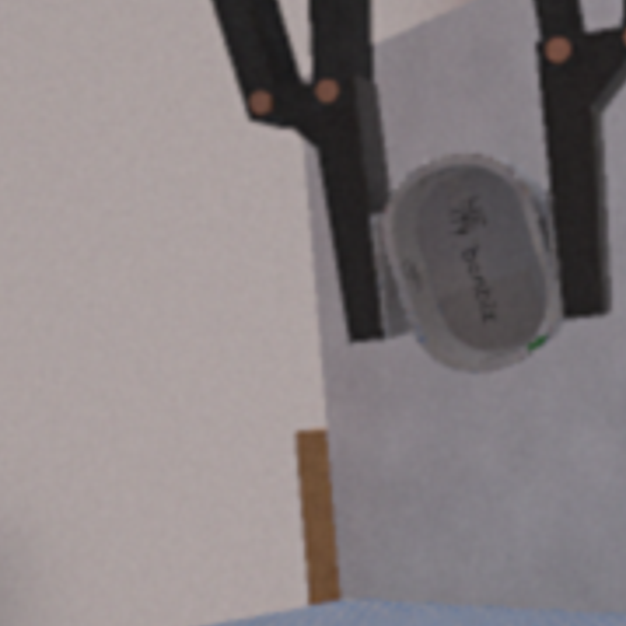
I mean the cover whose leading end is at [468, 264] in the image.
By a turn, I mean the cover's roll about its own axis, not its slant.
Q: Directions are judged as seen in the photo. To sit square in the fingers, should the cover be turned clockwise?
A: yes

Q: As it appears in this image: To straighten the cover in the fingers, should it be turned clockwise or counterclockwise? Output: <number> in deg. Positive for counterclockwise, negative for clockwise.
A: -11

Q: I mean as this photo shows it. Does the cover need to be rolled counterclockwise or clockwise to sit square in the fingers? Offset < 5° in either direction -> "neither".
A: clockwise
